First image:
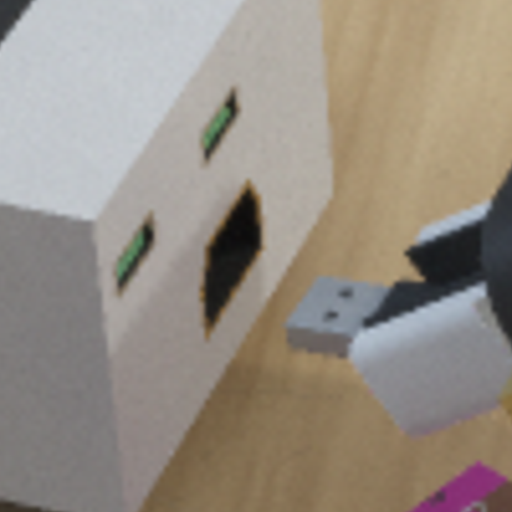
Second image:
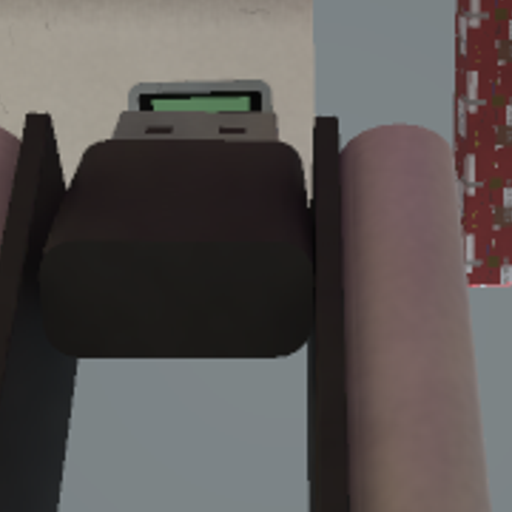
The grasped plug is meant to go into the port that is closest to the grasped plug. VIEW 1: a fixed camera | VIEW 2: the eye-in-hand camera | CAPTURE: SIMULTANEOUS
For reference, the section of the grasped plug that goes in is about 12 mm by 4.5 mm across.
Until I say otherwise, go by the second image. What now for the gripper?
Tilt the grasped plug's back end 5° toward the top of the picture, pivoting on its tip. Turn it 2° counterclockwise, as seen from its back end. Shift the grasped plug 1.8 mm left and 2.7 mm toward the bottom of the picture. Then slide it straight in.
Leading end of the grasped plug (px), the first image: x=303, y=312
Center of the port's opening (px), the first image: x=135, y=254
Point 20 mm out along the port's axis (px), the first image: x=265, y=280
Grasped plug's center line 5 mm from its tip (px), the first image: x=335, y=317
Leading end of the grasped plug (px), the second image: x=199, y=139
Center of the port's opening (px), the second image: x=200, y=115
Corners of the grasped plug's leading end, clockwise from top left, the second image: x=120, y=110, x=276, y=111, x=276, y=167, x=122, y=166
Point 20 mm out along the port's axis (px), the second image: x=184, y=156
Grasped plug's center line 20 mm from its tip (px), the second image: x=187, y=228
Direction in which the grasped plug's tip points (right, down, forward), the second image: [-0.03, -0.40, 0.91]
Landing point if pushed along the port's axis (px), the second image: x=218, y=88
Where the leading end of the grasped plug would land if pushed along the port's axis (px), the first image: x=131, y=276
